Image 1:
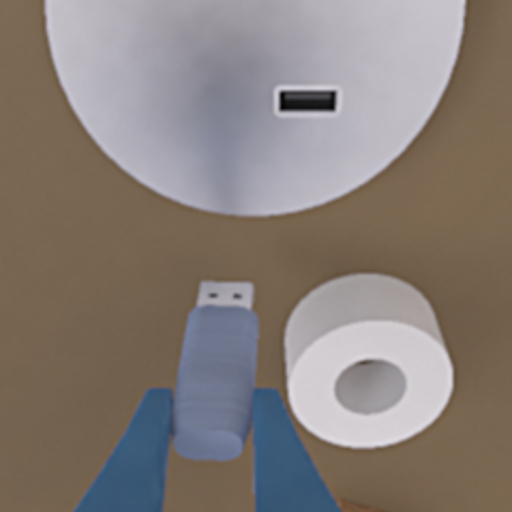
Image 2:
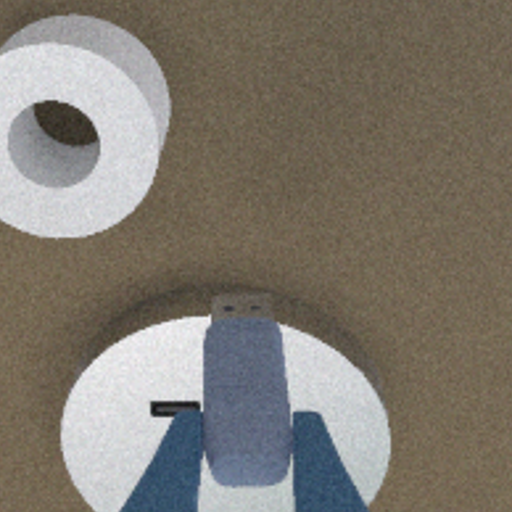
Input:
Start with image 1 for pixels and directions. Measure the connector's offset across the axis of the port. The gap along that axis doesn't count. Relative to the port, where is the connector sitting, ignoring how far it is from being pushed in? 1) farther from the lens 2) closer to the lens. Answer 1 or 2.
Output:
1
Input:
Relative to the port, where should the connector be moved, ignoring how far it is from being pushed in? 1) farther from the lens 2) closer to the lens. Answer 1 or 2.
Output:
2
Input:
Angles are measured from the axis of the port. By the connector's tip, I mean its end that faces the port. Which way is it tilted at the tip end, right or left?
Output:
right
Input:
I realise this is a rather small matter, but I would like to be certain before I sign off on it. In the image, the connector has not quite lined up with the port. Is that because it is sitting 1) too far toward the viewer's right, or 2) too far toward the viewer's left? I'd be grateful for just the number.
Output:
2
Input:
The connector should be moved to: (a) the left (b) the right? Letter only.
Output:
b
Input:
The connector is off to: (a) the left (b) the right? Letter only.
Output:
a
